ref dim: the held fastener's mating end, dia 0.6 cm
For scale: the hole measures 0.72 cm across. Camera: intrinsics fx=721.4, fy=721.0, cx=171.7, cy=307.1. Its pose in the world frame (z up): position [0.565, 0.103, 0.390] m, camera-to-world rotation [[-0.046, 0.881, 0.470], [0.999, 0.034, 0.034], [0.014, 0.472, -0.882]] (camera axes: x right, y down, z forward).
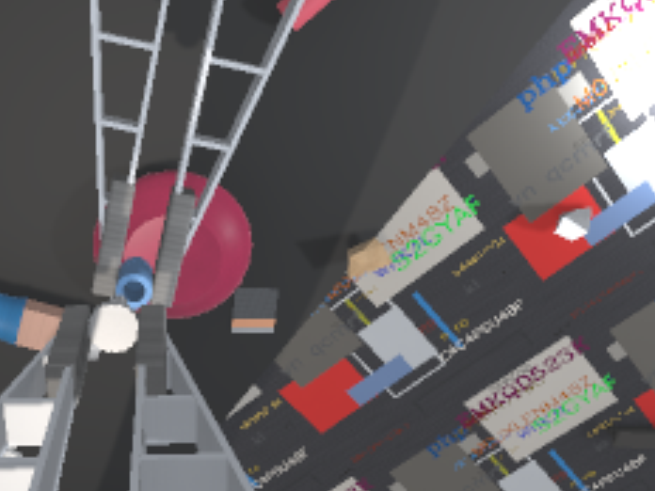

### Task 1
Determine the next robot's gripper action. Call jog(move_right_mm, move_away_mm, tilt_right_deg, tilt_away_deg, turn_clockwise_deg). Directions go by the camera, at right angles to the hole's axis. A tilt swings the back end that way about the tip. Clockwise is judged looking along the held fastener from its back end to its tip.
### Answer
jog(4.3, -3.3, 0, 0, 0)
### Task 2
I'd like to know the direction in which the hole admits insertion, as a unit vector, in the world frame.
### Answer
[0.19, 0.00, -0.98]
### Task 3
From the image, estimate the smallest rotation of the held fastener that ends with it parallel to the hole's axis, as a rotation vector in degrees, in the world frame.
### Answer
[0, 0, 0]
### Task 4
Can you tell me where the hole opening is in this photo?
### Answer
(133, 291)
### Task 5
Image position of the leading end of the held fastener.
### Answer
(118, 303)
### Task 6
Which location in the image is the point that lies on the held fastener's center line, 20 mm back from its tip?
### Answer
(114, 324)
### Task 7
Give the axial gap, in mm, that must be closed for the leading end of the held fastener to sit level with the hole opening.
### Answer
Can't tell exactly at this size: about 0 to 8 mm. A closer look would help.
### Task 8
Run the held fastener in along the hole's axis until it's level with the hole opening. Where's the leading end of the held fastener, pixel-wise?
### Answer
(118, 299)
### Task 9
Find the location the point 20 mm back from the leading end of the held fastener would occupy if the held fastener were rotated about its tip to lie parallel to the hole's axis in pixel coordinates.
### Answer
(114, 323)
